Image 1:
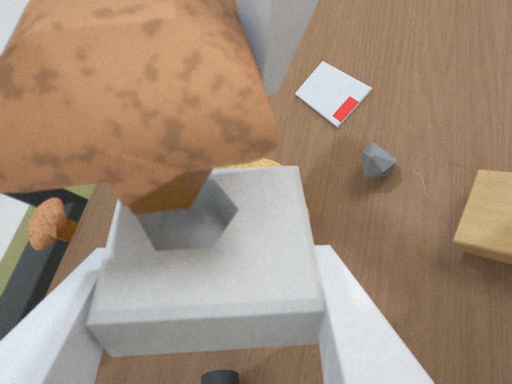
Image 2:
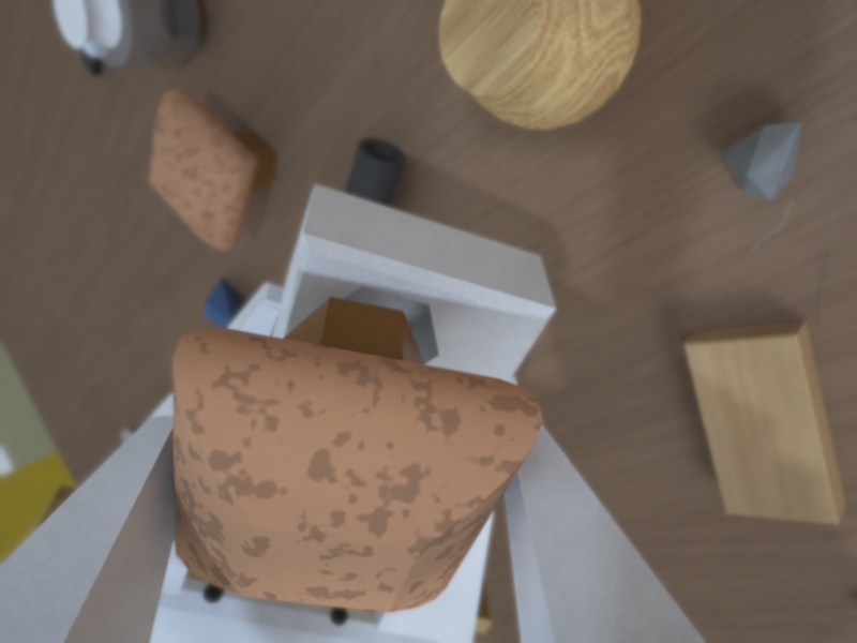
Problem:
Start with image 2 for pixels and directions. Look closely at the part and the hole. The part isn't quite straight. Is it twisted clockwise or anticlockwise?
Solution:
anticlockwise
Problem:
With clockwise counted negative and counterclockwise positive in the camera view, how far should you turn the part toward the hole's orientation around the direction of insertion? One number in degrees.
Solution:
-6°
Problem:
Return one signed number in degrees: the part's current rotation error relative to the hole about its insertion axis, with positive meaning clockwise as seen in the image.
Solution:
-6
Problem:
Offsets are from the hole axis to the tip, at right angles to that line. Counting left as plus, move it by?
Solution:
-3.9 mm
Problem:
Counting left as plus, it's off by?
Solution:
3.9 mm
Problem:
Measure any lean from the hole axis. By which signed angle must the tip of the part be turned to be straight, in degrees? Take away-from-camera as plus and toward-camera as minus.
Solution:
+2°
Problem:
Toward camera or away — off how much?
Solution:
5.3 mm toward the camera.
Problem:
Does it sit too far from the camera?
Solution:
No.
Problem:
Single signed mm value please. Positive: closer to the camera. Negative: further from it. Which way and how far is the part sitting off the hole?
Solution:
5.3
